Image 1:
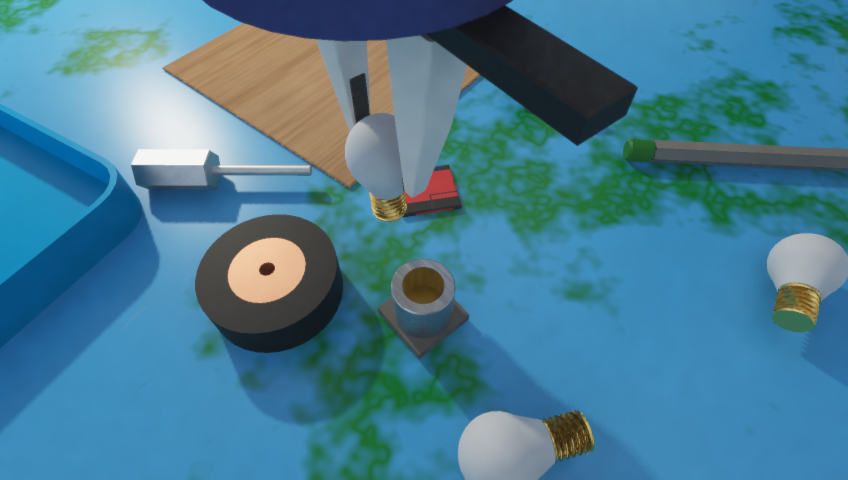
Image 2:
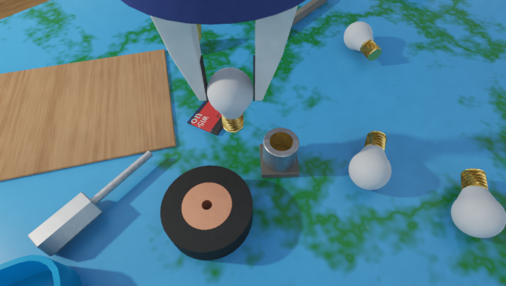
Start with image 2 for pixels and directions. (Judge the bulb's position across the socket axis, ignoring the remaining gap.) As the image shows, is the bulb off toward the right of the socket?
No
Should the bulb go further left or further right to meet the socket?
right
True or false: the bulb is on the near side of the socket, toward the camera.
False
